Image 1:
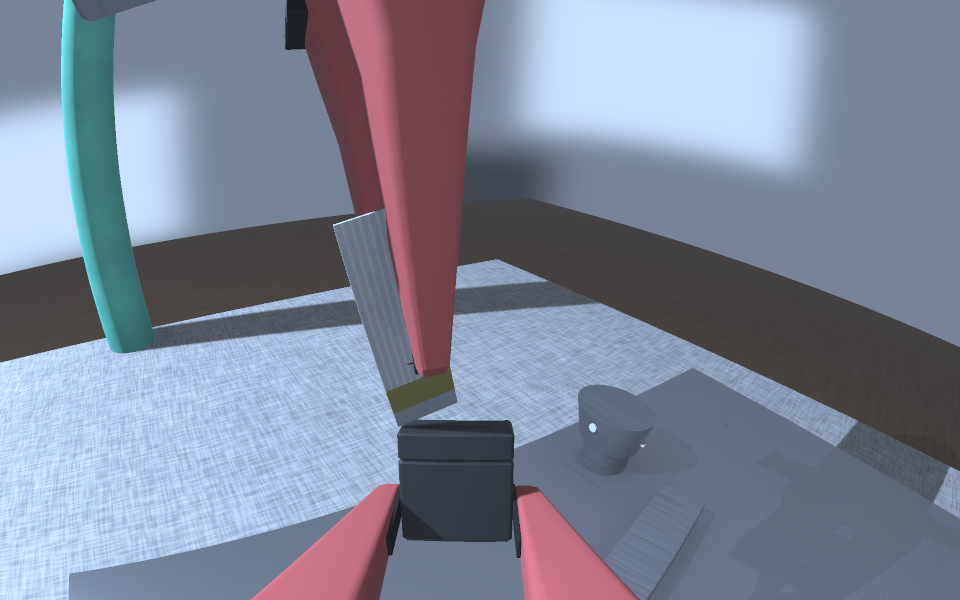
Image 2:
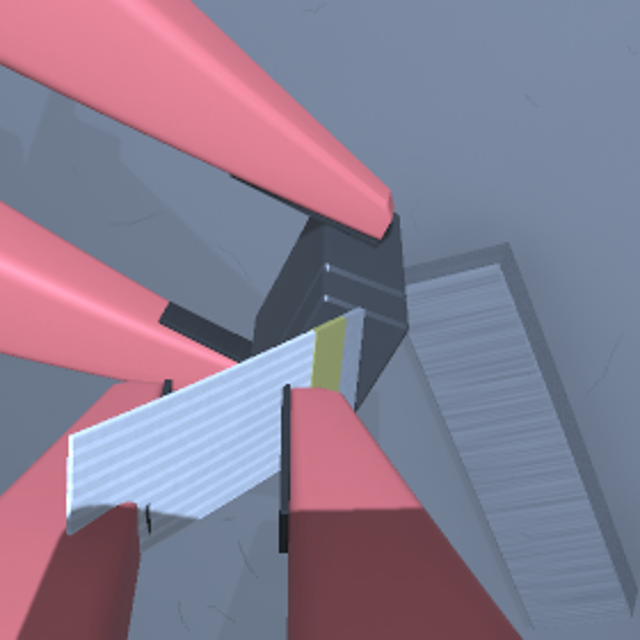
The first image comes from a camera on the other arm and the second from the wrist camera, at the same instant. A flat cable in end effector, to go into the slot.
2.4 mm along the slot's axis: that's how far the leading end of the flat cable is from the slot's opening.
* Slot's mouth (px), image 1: (456,426)
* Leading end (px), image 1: (427,413)
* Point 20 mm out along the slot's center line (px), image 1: (455,325)
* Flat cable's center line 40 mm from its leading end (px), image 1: (380,233)
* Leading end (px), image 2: (355,367)
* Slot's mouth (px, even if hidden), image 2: (322,387)
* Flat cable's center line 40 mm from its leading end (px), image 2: (102,501)
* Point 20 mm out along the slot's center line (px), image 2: (317,522)
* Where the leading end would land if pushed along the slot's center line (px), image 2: (355,353)
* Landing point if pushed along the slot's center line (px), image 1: (427,424)
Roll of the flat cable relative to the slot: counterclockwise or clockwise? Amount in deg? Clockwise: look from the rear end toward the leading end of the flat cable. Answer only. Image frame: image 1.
Counterclockwise, 24 degrees
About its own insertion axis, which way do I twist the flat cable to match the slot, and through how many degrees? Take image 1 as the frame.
Clockwise, through 24 degrees.
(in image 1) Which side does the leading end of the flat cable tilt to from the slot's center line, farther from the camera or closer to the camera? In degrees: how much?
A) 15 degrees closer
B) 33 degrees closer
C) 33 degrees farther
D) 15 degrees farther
C
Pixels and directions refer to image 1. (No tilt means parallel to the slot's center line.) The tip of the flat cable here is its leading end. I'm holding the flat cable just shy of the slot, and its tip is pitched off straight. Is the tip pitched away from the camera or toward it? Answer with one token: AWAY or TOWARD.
AWAY
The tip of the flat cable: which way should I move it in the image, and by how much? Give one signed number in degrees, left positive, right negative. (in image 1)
9°
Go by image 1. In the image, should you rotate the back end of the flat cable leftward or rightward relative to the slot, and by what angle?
Rightward, 9°
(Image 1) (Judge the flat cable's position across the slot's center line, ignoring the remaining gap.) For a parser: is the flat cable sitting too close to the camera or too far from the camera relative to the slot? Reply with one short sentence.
It is too far from the camera.
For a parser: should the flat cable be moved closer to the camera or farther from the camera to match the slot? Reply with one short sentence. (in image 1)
It should be moved closer to the camera.
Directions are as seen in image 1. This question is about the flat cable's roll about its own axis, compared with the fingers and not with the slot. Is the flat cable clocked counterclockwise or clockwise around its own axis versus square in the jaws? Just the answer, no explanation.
Clockwise
